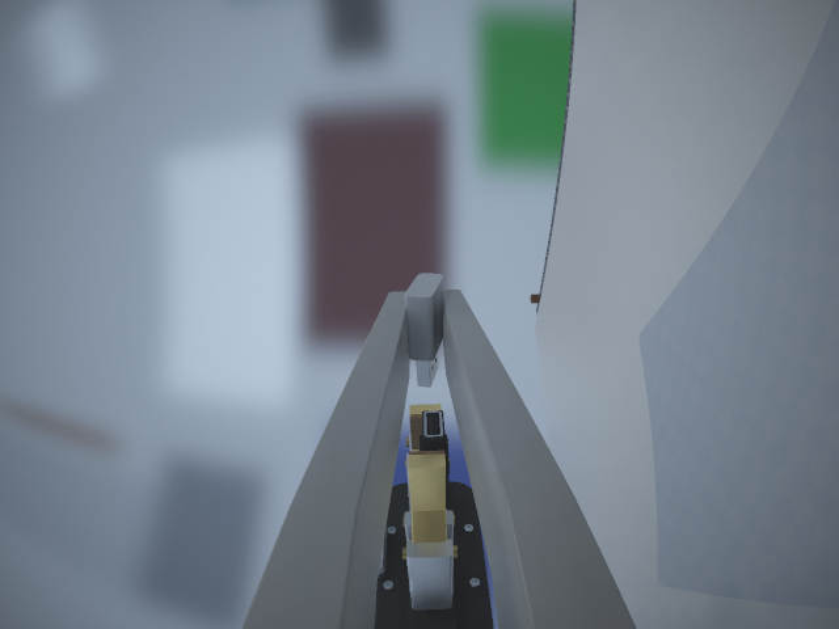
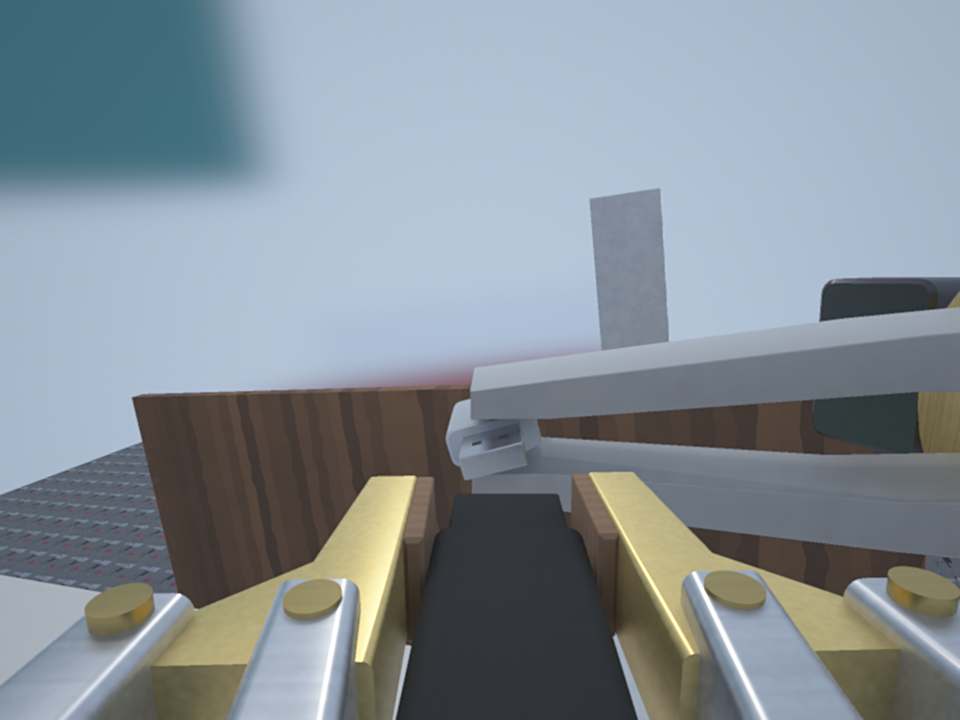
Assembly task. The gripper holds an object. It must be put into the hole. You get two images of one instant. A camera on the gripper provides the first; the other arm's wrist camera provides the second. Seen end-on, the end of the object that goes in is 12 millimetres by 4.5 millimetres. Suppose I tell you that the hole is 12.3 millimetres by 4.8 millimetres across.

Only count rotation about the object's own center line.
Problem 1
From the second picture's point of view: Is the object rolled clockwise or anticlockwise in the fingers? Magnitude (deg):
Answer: anticlockwise, 15 degrees
